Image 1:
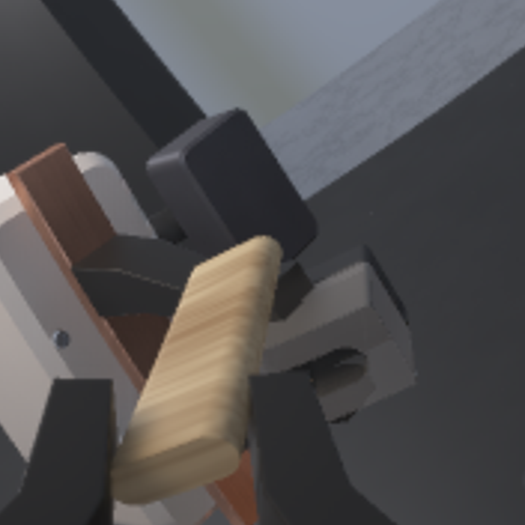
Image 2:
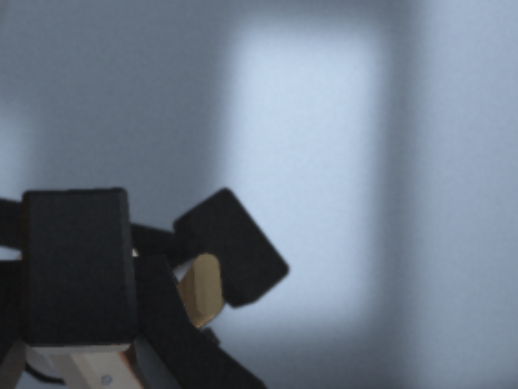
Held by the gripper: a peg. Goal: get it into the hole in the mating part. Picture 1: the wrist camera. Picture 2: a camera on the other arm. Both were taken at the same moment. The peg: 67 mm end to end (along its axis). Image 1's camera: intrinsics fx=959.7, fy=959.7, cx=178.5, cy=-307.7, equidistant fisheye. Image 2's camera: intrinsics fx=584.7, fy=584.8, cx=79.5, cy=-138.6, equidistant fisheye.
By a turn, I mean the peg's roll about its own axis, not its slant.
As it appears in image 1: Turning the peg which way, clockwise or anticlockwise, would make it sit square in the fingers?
clockwise
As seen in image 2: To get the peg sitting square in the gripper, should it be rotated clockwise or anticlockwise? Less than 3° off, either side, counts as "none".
anticlockwise
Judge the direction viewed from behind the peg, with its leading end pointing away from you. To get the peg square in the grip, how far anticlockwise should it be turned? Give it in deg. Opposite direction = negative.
-30
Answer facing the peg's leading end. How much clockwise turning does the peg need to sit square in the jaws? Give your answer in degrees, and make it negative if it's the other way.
-30
